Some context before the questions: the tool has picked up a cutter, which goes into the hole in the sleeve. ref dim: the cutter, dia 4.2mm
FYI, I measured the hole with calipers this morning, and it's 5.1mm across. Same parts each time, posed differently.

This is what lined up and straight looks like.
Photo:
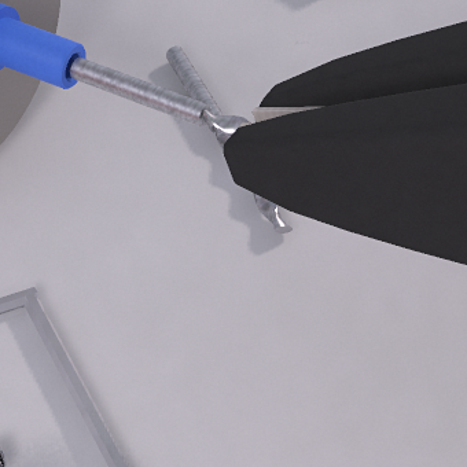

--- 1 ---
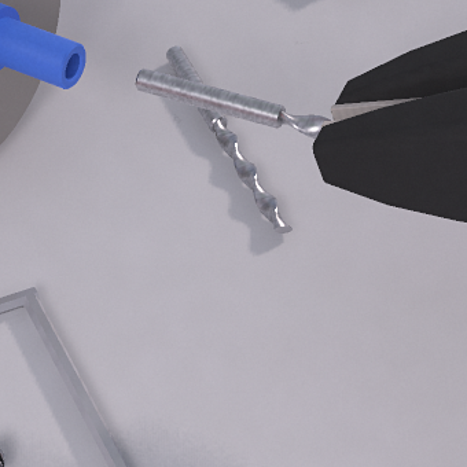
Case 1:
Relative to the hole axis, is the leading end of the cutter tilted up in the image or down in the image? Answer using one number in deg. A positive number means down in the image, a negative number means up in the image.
5
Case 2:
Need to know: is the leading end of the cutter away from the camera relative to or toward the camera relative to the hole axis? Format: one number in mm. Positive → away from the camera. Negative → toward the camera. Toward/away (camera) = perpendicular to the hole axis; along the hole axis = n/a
3
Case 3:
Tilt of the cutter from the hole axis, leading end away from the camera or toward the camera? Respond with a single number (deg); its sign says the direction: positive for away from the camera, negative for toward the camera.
-5
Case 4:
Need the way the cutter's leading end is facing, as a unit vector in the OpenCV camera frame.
[-0.92, -0.28, 0.27]

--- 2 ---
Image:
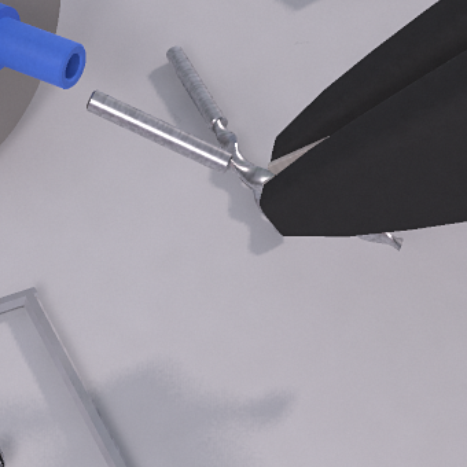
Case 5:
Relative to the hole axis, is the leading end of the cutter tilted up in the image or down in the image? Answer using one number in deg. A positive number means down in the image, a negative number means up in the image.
-4
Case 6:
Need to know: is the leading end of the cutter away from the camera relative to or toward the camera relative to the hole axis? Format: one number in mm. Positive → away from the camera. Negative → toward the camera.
-3
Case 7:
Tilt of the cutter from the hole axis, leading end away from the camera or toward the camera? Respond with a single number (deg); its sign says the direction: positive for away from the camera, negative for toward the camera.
-19
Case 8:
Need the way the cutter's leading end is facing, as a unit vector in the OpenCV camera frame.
[-0.91, -0.42, 0.02]
